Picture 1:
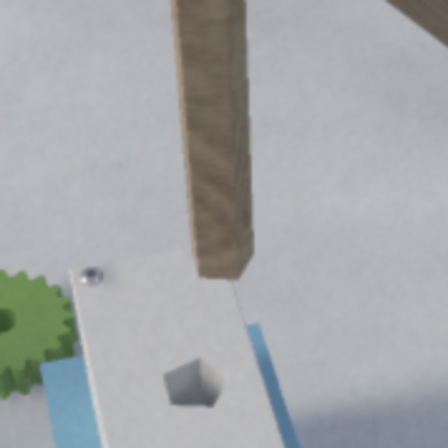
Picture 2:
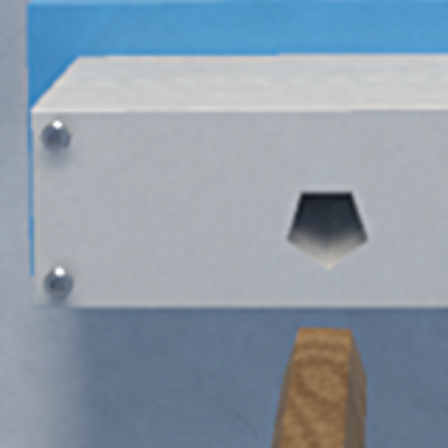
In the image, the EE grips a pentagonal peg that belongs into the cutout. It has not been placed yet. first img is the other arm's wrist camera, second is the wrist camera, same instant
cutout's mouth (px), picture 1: (195, 384)
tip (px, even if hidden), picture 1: (221, 261)
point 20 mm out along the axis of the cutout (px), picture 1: (190, 330)
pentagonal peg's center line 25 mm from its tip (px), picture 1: (216, 182)
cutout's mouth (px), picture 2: (327, 226)
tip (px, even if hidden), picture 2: (325, 362)
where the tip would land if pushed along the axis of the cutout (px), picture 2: (326, 268)
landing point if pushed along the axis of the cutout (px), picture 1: (229, 378)
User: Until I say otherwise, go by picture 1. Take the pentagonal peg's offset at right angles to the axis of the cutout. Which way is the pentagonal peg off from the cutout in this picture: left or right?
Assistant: right
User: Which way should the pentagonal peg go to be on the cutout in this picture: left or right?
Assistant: left
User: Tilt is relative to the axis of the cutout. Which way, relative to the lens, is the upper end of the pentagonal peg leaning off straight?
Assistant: Toward the lens
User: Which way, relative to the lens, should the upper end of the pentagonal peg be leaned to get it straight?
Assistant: Away from the lens
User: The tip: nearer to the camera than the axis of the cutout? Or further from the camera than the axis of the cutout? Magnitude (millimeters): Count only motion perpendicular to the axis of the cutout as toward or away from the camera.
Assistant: 1.0 mm further
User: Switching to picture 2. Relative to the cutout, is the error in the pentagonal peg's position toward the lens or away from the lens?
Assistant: Away from the lens
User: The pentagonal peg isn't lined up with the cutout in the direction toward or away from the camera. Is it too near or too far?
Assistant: Too far
